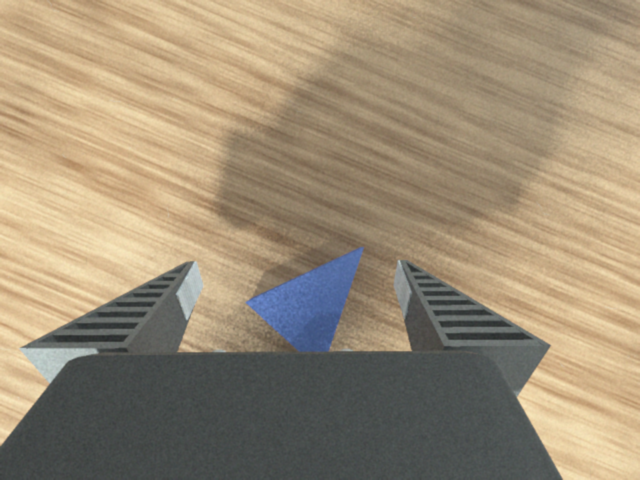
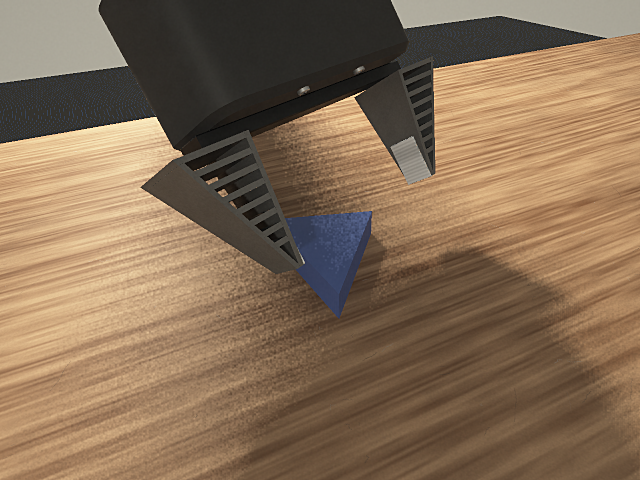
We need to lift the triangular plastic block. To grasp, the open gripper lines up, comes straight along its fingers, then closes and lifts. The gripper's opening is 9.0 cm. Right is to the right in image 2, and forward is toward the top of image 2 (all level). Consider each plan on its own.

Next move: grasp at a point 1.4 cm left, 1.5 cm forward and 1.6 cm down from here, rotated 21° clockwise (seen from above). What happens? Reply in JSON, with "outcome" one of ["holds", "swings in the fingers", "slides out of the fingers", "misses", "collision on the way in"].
{"outcome": "holds"}

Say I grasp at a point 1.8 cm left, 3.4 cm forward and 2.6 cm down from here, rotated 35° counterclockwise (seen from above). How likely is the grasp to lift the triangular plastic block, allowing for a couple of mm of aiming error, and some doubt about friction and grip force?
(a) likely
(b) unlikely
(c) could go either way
b

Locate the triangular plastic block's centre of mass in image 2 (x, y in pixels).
[326, 249]

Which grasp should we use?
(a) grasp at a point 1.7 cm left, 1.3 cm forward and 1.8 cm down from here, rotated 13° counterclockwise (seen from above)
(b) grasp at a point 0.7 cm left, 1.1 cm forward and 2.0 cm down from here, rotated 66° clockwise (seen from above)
(b)

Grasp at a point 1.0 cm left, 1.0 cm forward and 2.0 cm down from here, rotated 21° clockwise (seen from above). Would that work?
Yes

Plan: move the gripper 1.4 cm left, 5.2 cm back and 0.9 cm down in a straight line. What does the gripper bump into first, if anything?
Nothing

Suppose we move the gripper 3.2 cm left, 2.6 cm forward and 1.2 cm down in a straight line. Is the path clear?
Yes.

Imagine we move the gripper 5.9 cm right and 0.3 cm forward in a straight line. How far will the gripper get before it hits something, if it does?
All the way
